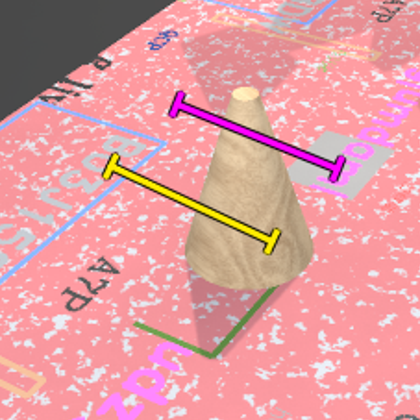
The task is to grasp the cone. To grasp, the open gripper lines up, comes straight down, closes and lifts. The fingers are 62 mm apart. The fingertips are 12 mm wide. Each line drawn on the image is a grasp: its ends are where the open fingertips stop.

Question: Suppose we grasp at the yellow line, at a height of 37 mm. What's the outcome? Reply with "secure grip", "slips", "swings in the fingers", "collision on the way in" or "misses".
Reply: misses
